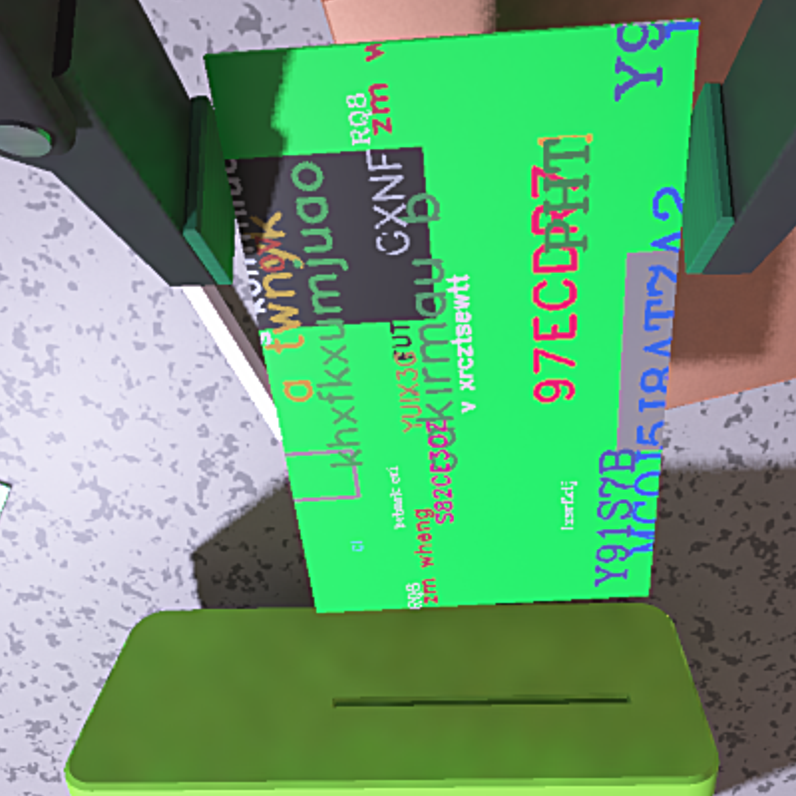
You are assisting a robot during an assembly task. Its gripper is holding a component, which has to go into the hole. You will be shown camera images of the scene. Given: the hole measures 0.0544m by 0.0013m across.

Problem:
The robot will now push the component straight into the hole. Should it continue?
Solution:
No. Swing the component's rear end 2 degrees to the right and 7 degrees away from the viewer, pivoting on its leading end. Shift the component 7.8 mm away from the viewer. Then guide it straight in.

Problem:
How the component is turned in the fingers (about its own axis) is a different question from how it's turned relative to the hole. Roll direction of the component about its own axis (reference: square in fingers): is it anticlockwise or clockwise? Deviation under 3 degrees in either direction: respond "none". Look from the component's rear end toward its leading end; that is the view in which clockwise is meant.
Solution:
none

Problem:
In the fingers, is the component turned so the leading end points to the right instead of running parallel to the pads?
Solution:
Yes

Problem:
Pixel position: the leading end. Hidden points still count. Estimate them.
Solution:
(481, 603)

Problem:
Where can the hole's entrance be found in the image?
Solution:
(480, 700)

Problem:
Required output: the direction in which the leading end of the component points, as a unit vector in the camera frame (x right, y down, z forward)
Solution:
[0.07, 0.83, 0.56]

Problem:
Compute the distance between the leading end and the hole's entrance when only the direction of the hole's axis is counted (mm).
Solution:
28.9 mm

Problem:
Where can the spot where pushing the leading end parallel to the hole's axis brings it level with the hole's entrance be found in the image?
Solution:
(482, 732)

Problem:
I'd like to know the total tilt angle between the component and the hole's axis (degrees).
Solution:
7 degrees
